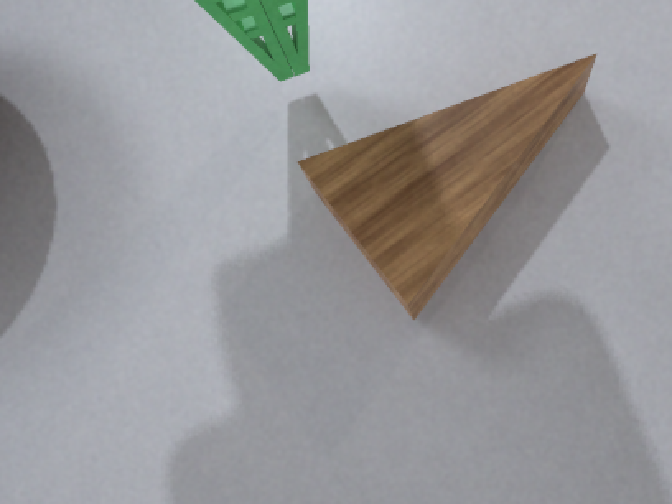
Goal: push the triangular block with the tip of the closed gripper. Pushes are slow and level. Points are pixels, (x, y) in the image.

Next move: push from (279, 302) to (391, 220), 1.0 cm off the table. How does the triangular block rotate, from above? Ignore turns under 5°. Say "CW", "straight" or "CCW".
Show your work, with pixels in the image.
In the image, it goes mostly right.
The center of mass is at (438, 184).
The push's line passes through the center of mass.
Pushing right, through the center of mass, slides it with almost no turn.
Answer: straight
